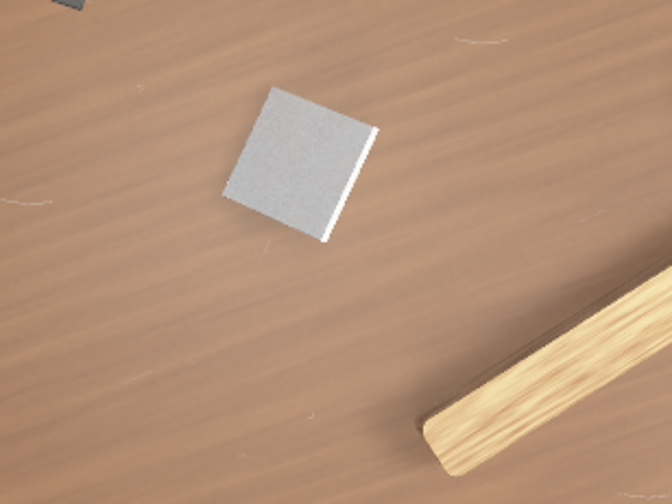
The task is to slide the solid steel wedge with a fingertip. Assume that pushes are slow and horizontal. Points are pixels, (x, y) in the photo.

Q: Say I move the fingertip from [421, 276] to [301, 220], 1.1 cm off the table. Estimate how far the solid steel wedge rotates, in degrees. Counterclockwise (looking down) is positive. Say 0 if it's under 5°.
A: -29
